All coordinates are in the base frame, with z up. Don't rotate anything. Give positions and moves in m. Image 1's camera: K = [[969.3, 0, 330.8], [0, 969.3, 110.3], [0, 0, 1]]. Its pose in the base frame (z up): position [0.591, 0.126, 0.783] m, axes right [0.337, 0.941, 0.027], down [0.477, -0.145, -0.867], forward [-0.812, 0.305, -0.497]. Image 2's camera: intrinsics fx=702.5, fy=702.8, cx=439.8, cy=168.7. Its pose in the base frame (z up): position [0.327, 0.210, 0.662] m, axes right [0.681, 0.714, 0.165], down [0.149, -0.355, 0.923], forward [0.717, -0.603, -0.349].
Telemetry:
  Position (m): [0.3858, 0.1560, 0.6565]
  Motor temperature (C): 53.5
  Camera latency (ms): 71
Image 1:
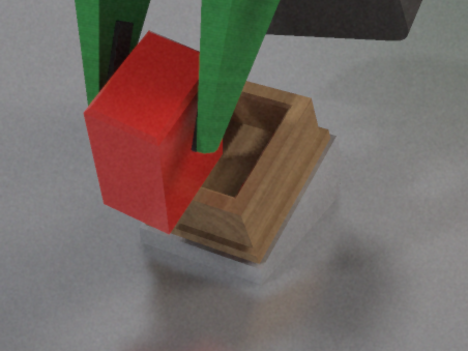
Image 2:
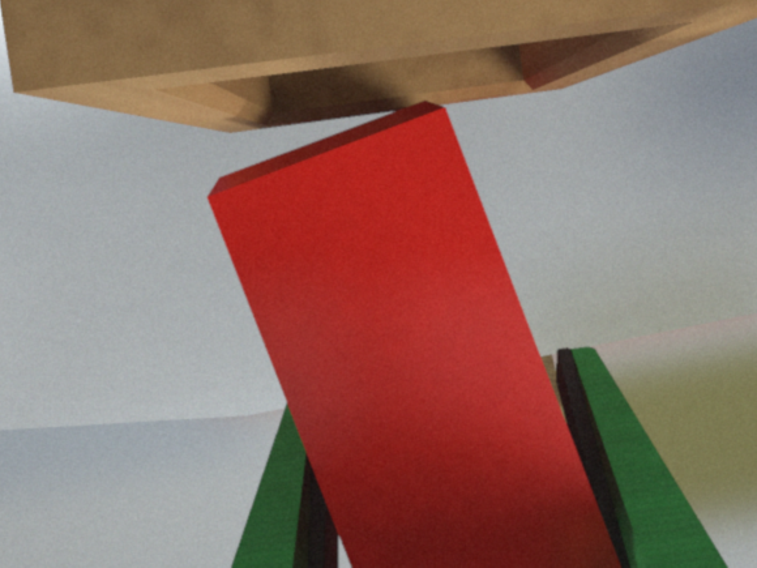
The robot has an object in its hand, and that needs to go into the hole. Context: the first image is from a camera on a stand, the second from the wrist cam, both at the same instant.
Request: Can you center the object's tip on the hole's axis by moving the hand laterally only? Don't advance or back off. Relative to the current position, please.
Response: [-0.0077, 0.0183, 0.0075]

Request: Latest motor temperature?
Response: 53.5 C
